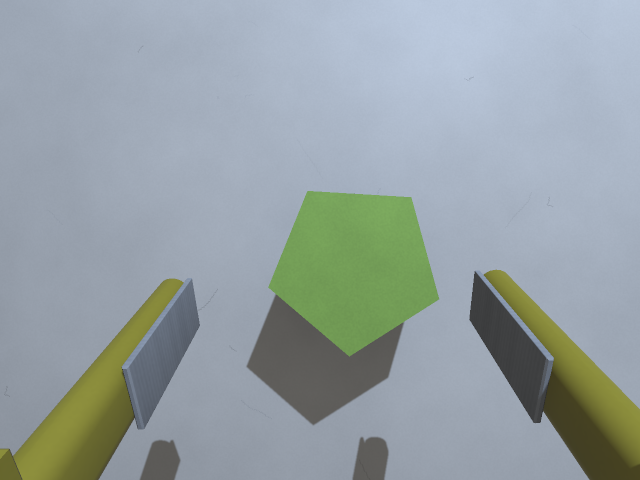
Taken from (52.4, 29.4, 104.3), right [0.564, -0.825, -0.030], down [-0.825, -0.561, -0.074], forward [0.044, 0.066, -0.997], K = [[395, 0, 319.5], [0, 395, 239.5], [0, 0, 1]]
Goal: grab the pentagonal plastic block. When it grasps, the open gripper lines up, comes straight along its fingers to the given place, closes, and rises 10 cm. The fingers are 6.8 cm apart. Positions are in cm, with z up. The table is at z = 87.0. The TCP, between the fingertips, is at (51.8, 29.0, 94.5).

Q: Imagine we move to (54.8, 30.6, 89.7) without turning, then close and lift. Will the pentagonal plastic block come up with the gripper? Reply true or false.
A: true
